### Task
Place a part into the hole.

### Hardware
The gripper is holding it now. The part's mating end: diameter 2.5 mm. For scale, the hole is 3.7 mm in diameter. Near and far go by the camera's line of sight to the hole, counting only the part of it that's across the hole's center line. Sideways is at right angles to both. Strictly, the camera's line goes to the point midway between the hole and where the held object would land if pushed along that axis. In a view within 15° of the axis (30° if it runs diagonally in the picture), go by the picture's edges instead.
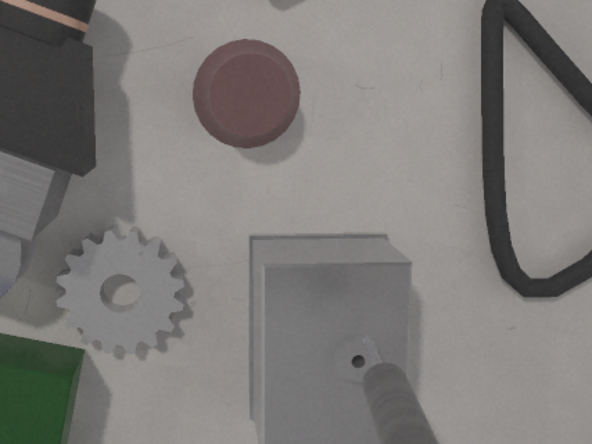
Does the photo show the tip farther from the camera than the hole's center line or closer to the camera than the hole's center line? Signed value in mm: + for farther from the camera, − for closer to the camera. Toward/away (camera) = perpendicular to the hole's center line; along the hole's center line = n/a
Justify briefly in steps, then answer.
Tip at [366, 335], hole at [358, 361]
Gap along the axis ≈ 0.2 mm
Pushed straight in, it lands at [365, 335]
Its miss has a component of 18.9 px closer to the camera
Scale that way ≈ 3.5 px/mm
Offset = 18.9 / 3.5 = 5.4 mm
=> -5.4
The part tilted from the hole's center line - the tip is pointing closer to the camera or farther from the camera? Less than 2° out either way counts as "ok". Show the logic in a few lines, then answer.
If it were straight, the part would be seen about 24° from end-on
It's seen about 21° from end-on
Its rear end leans 24 - 21 = 3° closer to the camera, so its tip points farther from the camera
=> Farther
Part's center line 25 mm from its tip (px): [380, 372]
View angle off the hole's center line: 25°
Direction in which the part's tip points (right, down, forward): [0.09, -0.16, 0.98]
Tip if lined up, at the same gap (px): [358, 361]
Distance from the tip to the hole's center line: 7.7 mm
